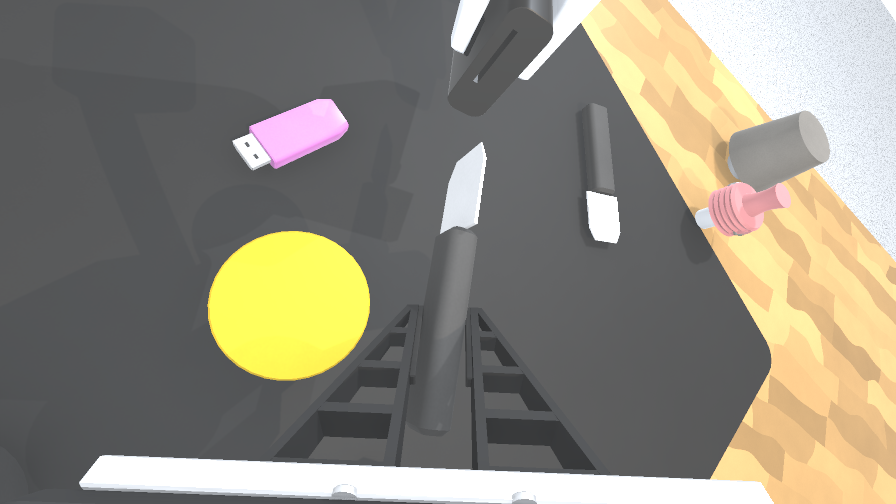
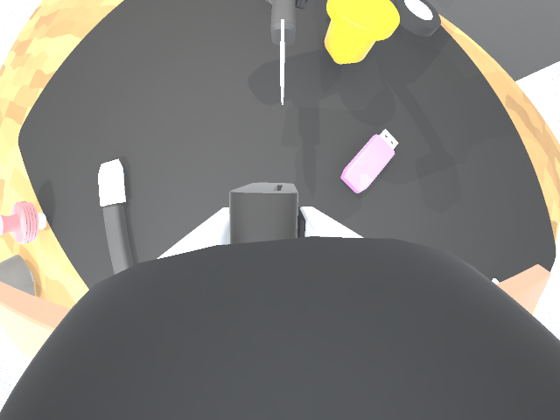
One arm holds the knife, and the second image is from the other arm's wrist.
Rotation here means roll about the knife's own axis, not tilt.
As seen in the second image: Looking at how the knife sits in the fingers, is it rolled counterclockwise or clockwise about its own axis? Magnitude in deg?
counterclockwise, 27 degrees

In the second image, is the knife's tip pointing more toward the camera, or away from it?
toward
